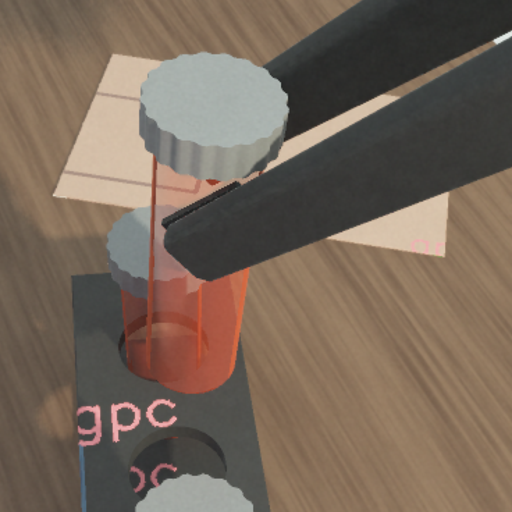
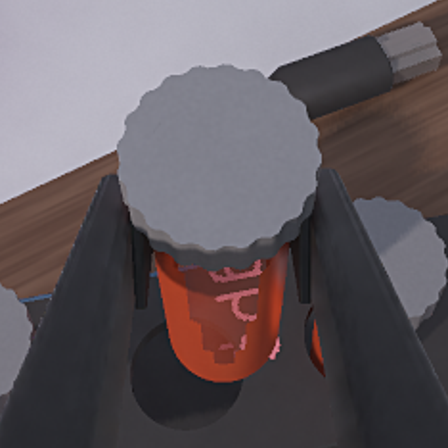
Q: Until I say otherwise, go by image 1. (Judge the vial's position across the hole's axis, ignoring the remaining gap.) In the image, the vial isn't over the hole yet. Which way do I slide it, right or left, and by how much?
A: Left, 3 mm

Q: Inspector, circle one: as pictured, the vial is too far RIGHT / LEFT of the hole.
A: Right

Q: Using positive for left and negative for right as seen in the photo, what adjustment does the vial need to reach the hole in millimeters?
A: +3 mm

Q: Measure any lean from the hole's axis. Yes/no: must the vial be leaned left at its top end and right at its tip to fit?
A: yes

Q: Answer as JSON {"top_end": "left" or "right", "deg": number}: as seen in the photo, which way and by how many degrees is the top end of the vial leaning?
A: {"top_end": "right", "deg": 3}

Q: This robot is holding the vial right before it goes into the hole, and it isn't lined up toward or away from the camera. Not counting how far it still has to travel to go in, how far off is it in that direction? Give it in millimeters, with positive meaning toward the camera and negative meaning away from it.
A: -8 mm

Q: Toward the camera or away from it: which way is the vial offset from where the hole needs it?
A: Away
